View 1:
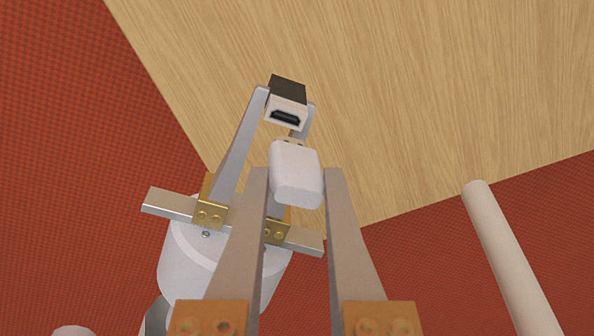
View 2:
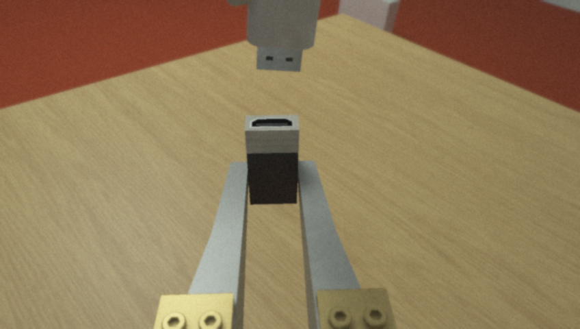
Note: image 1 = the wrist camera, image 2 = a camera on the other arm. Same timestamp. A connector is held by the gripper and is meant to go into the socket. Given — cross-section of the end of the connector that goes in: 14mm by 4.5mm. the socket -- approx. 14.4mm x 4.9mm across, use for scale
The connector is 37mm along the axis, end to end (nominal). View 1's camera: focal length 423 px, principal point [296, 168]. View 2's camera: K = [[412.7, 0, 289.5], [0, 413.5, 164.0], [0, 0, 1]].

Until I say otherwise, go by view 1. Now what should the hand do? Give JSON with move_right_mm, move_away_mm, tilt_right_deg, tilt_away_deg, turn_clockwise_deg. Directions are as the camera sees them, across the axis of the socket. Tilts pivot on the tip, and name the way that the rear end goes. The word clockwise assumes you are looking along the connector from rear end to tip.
{"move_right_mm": -2.1, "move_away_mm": -0.9, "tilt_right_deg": -4, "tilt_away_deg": -3, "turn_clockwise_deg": 1}
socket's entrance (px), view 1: [285, 117]
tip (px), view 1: [290, 141]
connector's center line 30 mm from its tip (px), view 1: [297, 185]
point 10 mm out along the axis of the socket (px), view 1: [285, 127]
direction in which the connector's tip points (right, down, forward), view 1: [-0.09, -0.60, 0.80]
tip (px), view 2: [278, 67]
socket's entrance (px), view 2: [271, 122]
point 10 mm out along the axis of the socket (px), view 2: [271, 98]
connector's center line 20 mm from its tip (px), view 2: [283, 5]
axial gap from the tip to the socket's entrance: 21.2 mm
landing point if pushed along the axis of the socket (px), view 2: [278, 122]
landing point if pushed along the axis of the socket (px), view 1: [290, 119]
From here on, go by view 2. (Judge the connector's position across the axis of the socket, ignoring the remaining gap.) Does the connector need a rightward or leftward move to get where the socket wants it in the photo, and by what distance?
Leftward, 2.3 mm
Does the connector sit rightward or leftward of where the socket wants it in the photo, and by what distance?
Rightward, 2.3 mm
